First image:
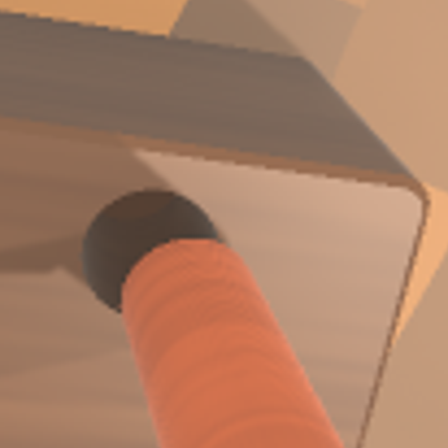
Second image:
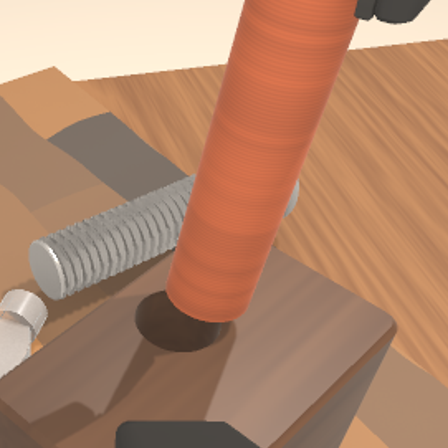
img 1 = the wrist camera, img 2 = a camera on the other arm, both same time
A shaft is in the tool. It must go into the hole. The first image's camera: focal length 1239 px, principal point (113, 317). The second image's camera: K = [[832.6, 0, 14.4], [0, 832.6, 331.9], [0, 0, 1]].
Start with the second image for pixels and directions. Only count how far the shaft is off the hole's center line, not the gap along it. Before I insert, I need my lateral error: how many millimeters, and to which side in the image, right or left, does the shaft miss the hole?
4.5 mm, right

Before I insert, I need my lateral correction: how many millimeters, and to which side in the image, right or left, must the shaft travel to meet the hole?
4.5 mm, left

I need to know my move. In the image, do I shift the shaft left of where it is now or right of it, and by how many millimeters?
Left of it, 4.5 mm

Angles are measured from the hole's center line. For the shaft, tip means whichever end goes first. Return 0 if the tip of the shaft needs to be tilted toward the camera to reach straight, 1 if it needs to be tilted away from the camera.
1

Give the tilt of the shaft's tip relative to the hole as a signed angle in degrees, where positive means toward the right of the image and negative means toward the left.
-4°

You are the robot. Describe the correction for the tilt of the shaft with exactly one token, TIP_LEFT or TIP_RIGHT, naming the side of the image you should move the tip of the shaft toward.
TIP_RIGHT

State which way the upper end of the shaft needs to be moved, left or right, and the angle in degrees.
Left, 4 degrees

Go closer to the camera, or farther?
Closer.

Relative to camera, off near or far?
Far
